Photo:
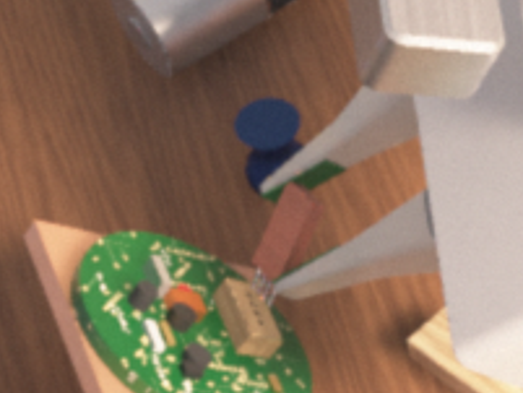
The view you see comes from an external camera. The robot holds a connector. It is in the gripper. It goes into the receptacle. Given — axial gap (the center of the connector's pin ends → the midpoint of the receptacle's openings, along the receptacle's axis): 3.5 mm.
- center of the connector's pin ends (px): (260, 296)
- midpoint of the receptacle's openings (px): (255, 308)
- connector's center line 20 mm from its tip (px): (287, 235)
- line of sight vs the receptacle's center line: 58°
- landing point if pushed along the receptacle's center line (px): (254, 304)
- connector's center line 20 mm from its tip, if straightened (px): (297, 249)

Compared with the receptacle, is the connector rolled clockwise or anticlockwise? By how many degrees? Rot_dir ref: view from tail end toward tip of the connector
Unclear from this view: probably between 20° clockwise and 9° anticlockwise. I'd look again from closer, or from another side.

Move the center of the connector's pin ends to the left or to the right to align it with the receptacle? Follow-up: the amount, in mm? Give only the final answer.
1.0 mm right

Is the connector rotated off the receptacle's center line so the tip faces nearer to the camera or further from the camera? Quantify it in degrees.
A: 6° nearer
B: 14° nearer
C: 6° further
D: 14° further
B

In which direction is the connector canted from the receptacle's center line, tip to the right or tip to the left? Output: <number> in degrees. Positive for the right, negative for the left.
+13
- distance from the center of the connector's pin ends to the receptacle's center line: 1.7 mm
